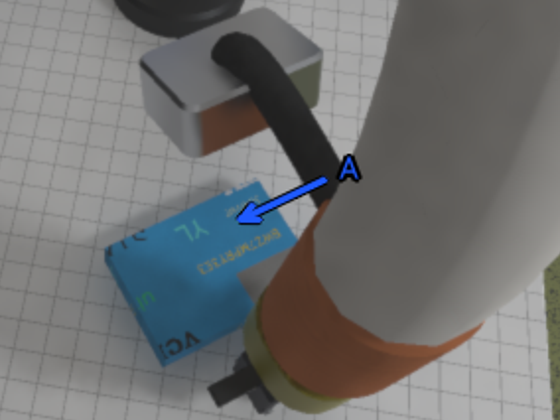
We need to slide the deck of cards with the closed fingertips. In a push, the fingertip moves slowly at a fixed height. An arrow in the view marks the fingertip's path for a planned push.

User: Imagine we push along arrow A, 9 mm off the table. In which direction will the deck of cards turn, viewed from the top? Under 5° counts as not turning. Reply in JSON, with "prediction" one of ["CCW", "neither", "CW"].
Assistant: {"prediction": "CCW"}
